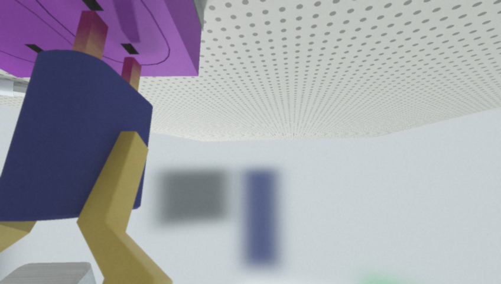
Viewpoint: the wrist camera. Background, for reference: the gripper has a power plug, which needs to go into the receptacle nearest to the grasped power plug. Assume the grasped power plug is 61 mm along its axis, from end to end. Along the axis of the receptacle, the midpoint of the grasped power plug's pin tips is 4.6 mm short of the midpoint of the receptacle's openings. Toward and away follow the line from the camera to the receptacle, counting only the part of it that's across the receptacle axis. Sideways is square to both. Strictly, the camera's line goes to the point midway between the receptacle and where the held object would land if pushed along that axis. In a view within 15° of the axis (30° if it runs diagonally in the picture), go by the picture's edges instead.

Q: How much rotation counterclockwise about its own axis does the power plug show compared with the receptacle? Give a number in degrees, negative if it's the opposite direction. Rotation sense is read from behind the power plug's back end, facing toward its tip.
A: -1
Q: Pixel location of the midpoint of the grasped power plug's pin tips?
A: [117, 42]
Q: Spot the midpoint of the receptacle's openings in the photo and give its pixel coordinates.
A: [112, 28]
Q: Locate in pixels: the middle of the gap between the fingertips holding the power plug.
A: [99, 141]
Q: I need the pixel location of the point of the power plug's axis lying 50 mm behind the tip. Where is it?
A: [92, 174]
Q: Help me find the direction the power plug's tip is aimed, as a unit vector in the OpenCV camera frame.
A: [0.00, -0.97, 0.25]
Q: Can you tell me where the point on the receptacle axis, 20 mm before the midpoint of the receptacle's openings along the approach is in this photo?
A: [103, 75]
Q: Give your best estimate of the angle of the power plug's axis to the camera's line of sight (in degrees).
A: 56°
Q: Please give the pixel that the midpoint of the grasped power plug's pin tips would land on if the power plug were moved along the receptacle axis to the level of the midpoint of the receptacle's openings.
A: [119, 32]
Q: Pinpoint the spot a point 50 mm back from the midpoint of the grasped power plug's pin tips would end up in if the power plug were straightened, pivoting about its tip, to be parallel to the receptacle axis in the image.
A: [92, 174]
